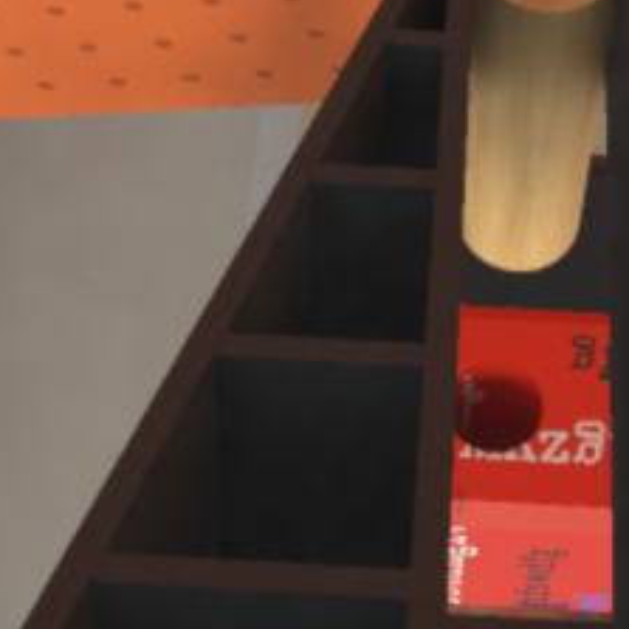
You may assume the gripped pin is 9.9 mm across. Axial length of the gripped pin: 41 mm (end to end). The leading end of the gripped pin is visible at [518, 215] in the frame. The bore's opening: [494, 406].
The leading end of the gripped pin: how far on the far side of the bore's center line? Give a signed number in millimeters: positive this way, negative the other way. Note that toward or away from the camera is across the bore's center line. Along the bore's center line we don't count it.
-7
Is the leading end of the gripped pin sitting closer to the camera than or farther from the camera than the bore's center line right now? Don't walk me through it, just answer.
closer
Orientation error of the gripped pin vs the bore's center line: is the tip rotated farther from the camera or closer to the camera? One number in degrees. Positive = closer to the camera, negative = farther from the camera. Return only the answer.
0
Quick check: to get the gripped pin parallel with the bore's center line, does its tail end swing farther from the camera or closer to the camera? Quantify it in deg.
0 degrees
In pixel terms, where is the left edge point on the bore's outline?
[446, 400]
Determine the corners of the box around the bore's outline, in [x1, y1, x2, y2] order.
[446, 360, 543, 453]
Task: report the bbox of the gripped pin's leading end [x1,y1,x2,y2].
[458, 161, 578, 270]
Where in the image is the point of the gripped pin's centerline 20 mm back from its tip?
[532, 99]
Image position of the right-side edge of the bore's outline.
[543, 412]
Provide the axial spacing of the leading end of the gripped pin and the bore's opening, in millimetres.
62
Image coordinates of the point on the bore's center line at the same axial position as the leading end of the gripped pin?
[524, 138]
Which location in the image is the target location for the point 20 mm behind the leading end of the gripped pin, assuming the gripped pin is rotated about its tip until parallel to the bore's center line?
[532, 99]
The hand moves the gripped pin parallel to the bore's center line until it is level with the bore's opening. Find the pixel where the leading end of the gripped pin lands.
[489, 470]
